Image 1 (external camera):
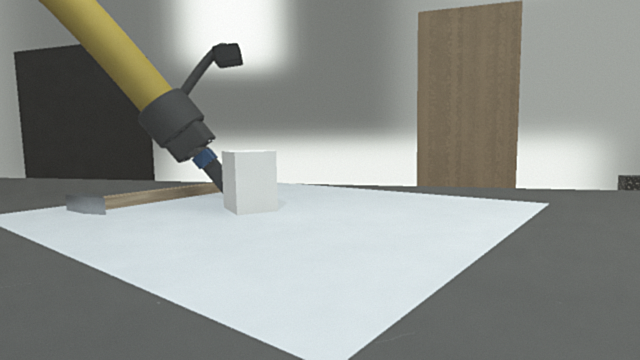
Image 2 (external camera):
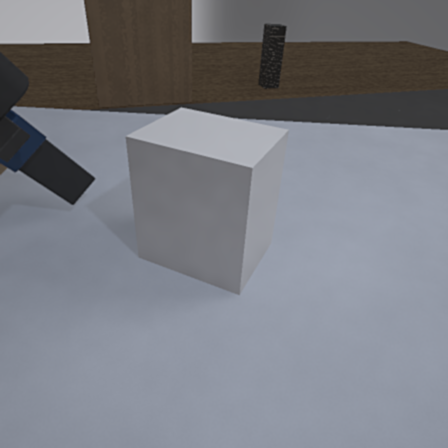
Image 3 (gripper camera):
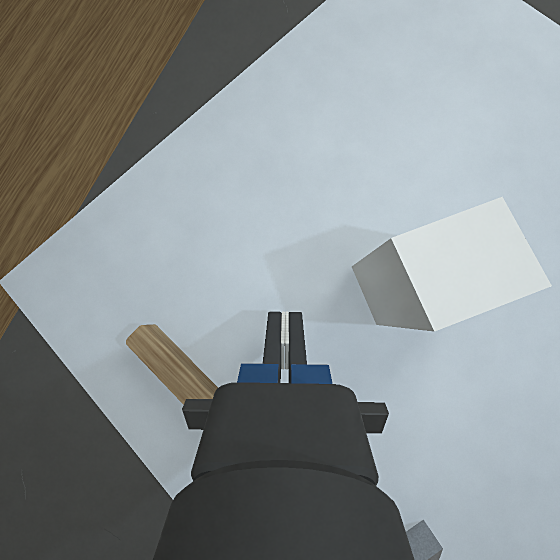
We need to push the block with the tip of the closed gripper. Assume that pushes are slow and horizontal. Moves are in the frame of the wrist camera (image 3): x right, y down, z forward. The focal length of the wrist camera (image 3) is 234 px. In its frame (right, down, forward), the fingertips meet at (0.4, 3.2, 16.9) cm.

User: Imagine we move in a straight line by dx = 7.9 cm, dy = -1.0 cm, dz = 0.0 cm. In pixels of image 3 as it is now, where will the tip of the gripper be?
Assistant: (393, 310)

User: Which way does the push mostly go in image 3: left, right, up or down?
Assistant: right

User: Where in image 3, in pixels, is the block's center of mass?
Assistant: (426, 273)

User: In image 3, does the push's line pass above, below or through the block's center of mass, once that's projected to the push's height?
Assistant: Below it

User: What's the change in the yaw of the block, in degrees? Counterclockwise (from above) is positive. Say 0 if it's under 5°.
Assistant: 21
